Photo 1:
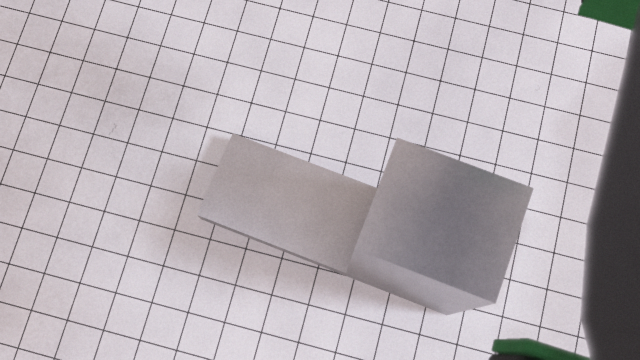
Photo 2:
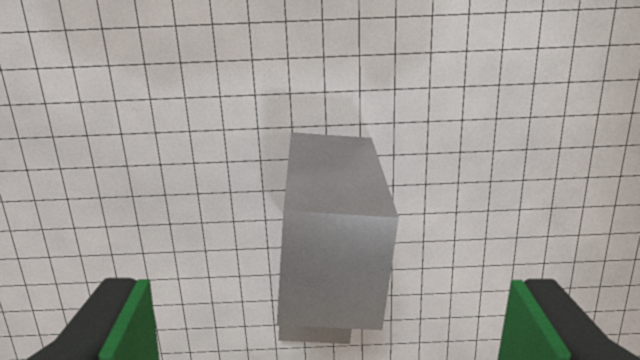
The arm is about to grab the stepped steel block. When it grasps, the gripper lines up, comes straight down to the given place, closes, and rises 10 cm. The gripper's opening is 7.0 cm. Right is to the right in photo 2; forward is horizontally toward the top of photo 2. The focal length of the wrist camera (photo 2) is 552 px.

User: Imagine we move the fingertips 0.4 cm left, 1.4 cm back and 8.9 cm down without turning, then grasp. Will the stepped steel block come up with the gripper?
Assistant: Yes

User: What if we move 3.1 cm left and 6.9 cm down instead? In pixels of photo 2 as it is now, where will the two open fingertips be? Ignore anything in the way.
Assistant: [112, 189] and [334, 190]
